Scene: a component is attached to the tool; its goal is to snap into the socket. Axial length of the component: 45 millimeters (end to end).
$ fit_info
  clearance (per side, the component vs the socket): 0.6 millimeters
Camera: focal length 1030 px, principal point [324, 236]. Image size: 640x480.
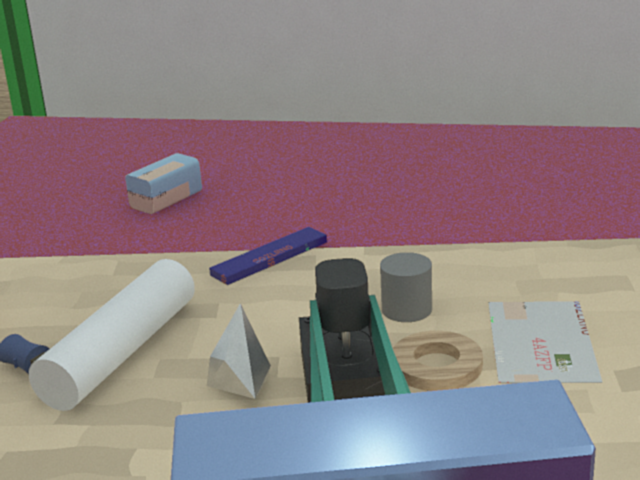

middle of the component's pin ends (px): [344, 346]
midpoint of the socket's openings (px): [345, 346]
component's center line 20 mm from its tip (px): [343, 313]
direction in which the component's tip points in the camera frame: [0.05, 0.90, 0.43]
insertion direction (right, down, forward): [0.05, 0.90, 0.43]
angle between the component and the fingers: 90 deg
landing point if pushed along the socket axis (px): [344, 346]
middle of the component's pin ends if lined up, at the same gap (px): [344, 346]

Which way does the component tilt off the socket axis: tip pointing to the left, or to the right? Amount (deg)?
0 deg

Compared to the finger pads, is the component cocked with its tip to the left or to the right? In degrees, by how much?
0 deg
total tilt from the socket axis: 0 deg
